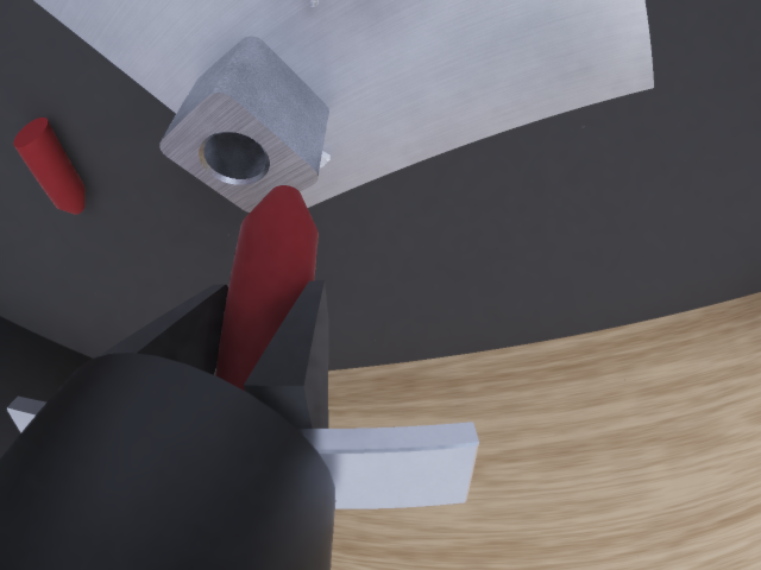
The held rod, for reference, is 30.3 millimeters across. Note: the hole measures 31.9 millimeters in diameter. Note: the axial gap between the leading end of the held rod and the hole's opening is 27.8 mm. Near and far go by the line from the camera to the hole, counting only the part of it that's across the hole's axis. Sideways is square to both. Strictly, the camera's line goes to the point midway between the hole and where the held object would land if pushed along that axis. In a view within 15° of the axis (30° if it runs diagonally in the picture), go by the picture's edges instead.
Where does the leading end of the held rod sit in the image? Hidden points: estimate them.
(285, 195)
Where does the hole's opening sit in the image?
(233, 160)
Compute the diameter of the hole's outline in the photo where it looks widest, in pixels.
64
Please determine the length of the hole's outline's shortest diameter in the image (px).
45
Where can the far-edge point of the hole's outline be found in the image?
(229, 180)
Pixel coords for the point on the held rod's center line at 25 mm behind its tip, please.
(277, 248)
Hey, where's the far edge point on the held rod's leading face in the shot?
(282, 204)
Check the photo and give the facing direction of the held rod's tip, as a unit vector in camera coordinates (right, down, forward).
[0.00, -0.91, 0.42]
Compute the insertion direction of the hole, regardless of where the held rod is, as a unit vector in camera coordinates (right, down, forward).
[0.01, -0.88, 0.47]
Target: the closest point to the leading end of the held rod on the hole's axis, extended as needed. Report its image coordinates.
(218, 204)
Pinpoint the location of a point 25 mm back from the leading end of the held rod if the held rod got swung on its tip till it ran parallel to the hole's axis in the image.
(275, 246)
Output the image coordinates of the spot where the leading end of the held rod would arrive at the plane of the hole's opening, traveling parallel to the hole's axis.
(296, 149)
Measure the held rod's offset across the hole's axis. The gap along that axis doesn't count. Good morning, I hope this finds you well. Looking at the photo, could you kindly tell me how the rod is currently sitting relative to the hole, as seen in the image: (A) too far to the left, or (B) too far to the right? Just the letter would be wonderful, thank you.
B
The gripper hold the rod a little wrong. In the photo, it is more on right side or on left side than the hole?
Right side
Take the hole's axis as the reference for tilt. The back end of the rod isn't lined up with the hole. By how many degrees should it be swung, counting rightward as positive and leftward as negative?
-1.7°
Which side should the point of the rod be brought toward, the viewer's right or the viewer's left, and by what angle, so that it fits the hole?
The viewer's right, 1.7°
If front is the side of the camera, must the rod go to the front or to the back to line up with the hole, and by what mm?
To the back, 17 mm.
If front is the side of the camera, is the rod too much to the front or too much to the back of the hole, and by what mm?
Too much to the front, 17 mm.
